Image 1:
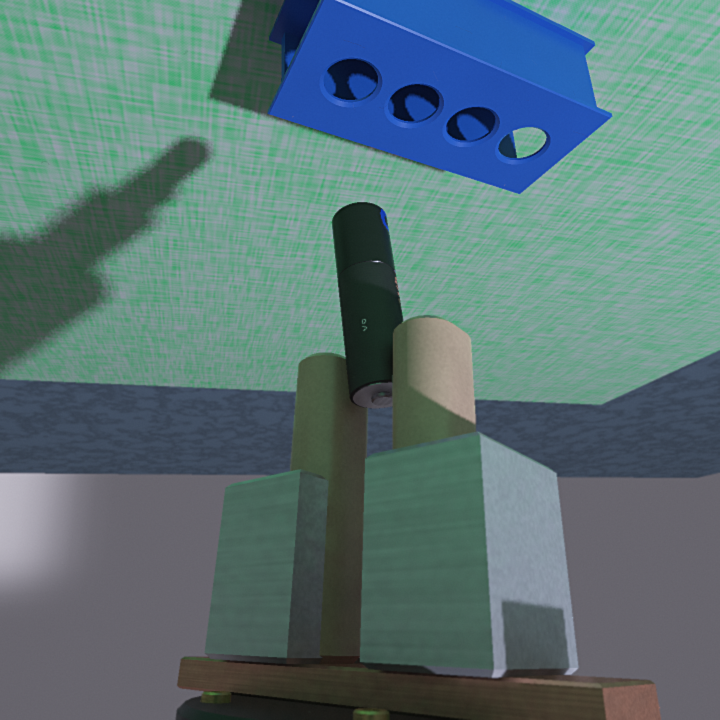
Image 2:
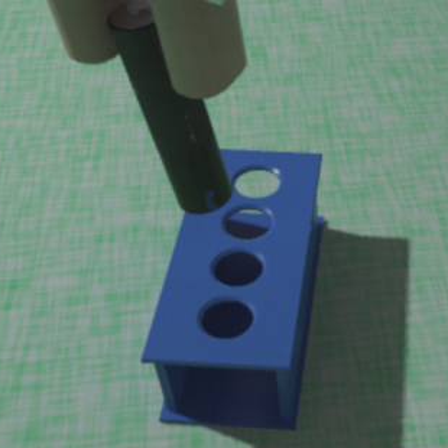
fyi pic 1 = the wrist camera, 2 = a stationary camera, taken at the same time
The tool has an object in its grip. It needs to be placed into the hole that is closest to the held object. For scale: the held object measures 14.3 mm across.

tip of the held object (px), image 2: (205, 196)
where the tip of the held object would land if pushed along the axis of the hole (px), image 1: (353, 83)
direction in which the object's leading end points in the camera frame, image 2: [0.15, 0.63, 0.76]

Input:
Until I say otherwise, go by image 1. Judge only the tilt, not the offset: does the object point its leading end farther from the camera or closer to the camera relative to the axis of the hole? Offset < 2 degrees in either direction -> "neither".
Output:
farther

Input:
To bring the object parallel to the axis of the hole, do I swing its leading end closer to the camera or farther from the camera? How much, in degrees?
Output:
8 degrees closer
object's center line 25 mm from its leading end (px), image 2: (175, 113)
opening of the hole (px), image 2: (227, 317)
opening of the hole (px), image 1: (351, 83)
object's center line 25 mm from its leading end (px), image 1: (369, 300)

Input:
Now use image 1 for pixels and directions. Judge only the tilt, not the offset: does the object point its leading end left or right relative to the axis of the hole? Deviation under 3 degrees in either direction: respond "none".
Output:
left
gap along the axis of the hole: 45.8 mm
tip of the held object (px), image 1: (359, 220)
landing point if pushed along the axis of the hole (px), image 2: (226, 316)
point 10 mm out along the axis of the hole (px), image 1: (352, 111)

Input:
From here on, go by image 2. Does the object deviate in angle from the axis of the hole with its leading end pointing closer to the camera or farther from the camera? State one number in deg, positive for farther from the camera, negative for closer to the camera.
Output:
-2

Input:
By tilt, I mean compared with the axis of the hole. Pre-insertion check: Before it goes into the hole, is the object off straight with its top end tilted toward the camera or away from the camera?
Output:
Its top end is tilted 2° away from the camera.
